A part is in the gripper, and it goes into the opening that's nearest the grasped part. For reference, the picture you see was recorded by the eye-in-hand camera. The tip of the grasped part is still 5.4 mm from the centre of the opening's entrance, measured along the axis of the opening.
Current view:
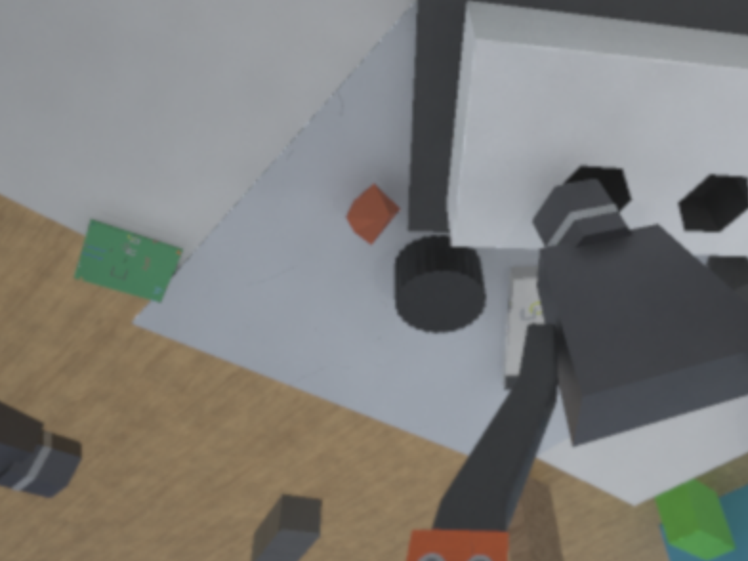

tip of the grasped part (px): (571, 211)
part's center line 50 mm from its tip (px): (636, 322)
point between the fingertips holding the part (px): (660, 343)
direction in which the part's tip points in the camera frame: [-0.34, -0.74, 0.58]
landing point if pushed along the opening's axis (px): (568, 201)
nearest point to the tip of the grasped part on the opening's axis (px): (595, 208)
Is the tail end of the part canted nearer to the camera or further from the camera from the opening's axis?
further
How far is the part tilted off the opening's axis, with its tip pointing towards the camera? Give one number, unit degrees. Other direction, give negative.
5
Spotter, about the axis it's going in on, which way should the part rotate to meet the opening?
Clockwise
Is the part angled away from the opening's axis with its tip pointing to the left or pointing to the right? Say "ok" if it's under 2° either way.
left
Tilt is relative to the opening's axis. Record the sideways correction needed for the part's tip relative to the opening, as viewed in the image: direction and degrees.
Right, 10°
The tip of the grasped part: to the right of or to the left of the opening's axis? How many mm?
left, 8 mm
